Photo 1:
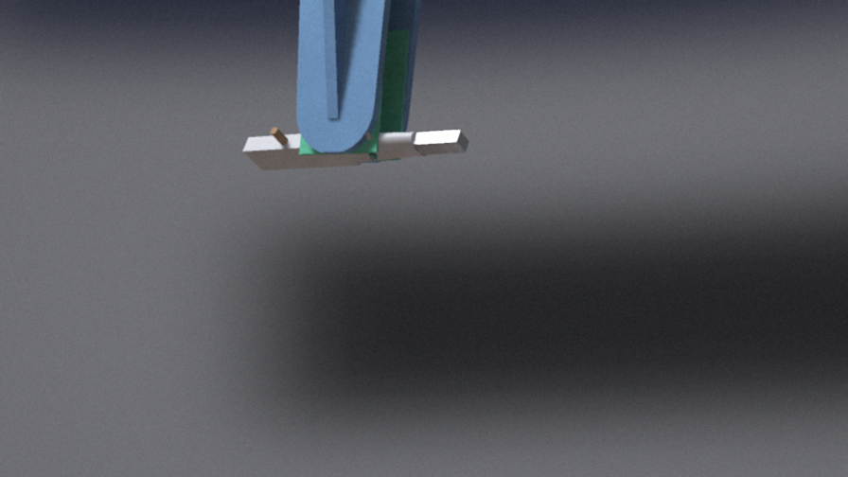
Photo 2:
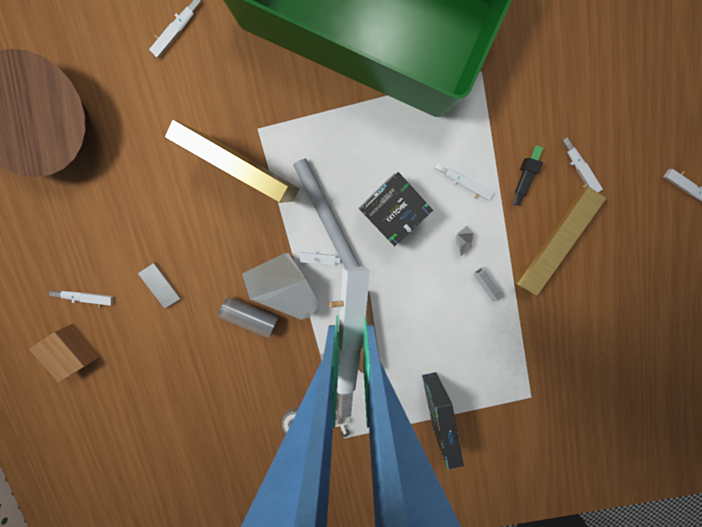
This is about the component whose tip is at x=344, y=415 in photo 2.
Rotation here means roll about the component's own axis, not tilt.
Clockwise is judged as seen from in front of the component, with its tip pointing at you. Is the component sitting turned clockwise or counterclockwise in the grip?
Clockwise
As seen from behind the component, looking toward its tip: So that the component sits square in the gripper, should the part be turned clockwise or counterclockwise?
Clockwise
